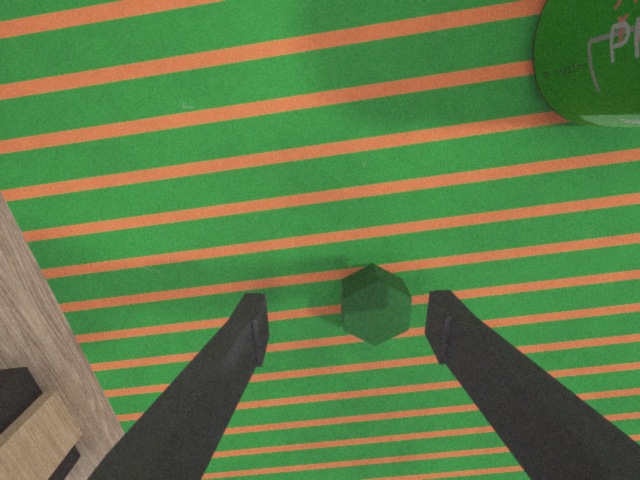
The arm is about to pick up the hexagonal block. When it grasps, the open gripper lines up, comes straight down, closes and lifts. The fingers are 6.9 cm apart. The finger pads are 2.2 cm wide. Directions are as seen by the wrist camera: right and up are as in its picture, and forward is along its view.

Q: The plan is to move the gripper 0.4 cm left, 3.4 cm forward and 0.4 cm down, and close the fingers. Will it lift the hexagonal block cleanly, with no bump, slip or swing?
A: No
